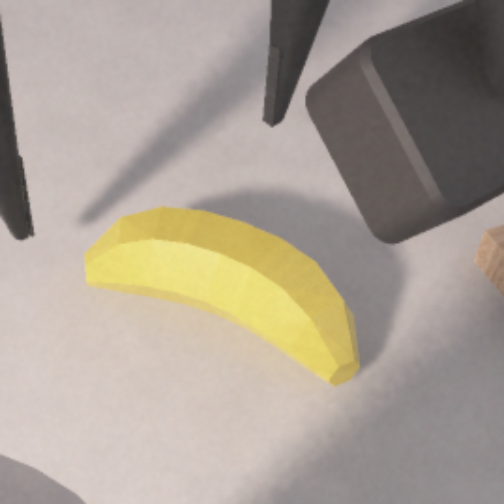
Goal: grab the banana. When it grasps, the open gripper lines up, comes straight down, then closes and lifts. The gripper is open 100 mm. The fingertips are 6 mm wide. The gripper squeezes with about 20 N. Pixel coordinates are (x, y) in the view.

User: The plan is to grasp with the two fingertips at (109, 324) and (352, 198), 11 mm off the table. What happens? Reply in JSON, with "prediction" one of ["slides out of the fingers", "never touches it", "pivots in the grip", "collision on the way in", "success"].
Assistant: {"prediction": "success"}
